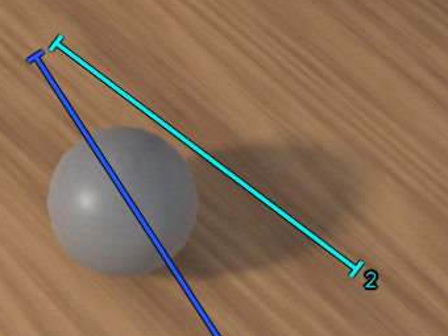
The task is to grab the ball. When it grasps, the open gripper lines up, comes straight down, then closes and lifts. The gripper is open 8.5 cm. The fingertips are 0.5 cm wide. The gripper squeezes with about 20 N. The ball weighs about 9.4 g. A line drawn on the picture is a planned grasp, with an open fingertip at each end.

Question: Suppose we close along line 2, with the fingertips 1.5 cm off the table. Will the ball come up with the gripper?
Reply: No
